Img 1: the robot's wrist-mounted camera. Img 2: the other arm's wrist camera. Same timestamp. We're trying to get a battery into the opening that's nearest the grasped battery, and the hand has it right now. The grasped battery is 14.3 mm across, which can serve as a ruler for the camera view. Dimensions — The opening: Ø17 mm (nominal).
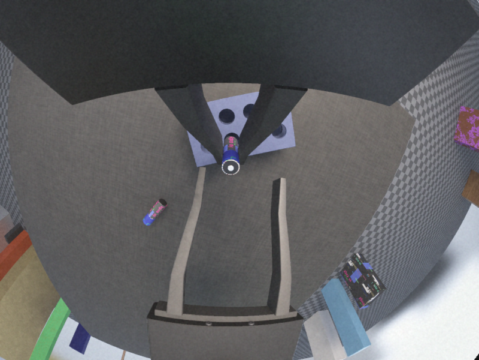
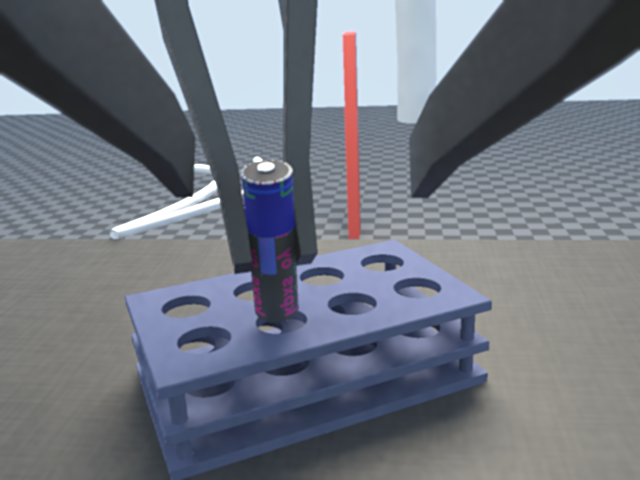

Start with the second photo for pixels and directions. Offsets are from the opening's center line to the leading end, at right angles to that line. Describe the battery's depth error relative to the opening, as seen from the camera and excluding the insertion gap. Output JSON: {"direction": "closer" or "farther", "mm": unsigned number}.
{"direction": "closer", "mm": 1.3}
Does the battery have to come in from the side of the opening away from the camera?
No
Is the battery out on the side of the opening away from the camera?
No
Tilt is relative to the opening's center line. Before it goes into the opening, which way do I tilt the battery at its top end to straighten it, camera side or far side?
Far side
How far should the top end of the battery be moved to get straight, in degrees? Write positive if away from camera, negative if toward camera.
+12°
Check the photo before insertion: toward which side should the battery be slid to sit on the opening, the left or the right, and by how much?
The right, 1.2 mm
